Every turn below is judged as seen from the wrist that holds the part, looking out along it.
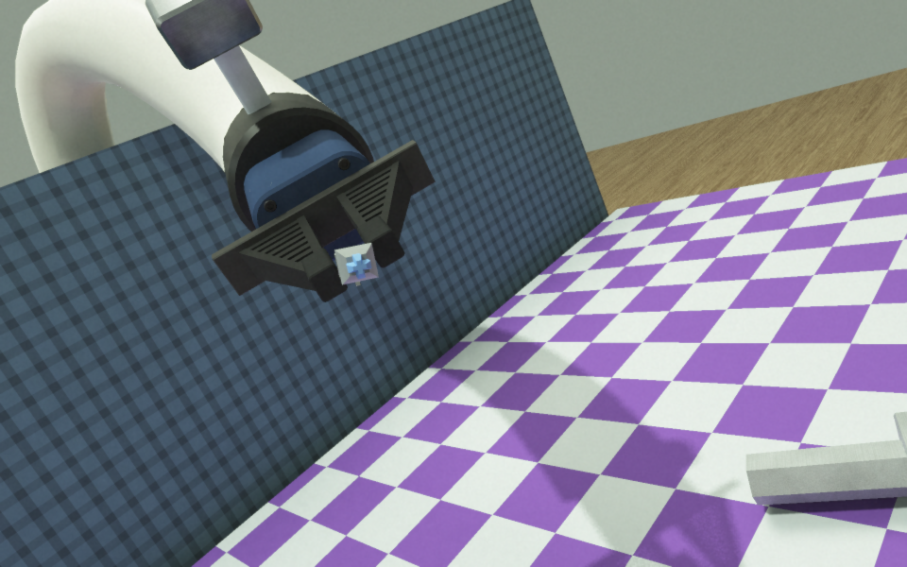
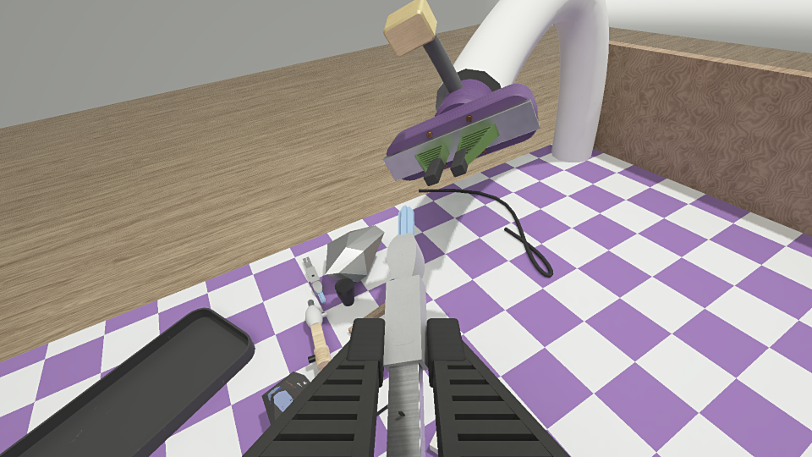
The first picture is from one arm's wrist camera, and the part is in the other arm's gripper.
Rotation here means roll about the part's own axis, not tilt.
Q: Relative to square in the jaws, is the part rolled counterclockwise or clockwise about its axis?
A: counterclockwise
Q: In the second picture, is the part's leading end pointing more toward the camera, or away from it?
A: away
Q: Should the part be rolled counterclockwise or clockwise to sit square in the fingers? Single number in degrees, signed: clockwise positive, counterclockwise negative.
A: 19.1
